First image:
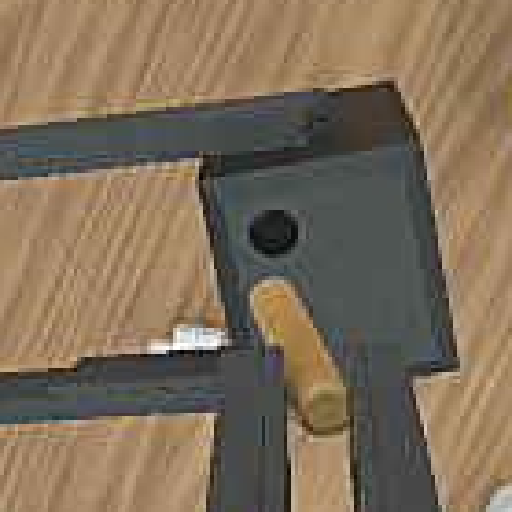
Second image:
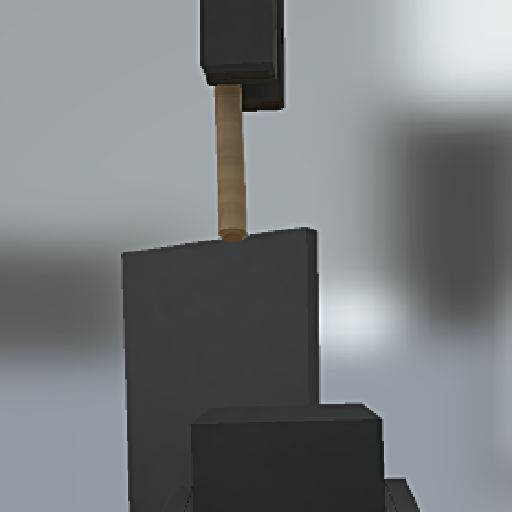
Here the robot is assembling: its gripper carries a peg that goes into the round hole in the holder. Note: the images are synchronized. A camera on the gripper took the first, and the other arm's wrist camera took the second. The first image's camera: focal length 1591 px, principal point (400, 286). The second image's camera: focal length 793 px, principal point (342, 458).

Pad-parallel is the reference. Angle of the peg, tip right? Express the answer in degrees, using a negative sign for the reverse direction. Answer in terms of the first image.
-7
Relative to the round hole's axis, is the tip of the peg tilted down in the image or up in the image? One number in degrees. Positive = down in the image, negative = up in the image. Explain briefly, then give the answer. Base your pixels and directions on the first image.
Tip at (272, 298)
30 mm back along its center line: (322, 401)
If it were straight, that would be at (270, 415)
The difference has a component of 12.2 px up in the image
At about 13.01 px/mm, that's 12.2 / 13.01 = 0.9 mm
Its rear end leans asin(0.9 / 30) = 2° that way, so its tip points down in the image
Answer: 2
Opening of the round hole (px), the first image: (273, 233)
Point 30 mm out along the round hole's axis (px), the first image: (272, 316)
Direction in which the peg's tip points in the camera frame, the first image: [-0.20, -0.24, 0.95]
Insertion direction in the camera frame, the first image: [-0.07, -0.27, 0.96]
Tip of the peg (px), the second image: (233, 237)
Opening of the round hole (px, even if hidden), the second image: (240, 410)
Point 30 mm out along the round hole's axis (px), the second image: (233, 206)
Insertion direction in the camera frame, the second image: [0.04, 1.00, -0.03]
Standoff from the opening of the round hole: 25.4 mm
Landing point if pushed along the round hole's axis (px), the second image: (238, 410)
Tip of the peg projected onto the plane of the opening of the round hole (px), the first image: (273, 230)
